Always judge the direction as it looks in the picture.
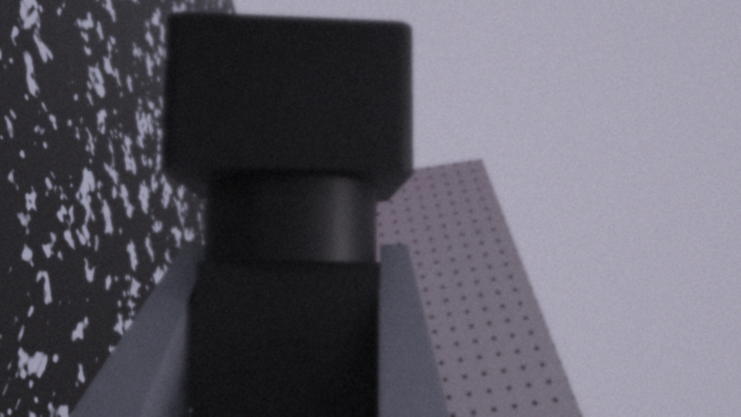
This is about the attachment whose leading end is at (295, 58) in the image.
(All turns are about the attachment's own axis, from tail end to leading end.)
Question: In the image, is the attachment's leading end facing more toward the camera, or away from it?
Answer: away
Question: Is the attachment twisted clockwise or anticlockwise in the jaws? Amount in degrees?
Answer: clockwise, 6°
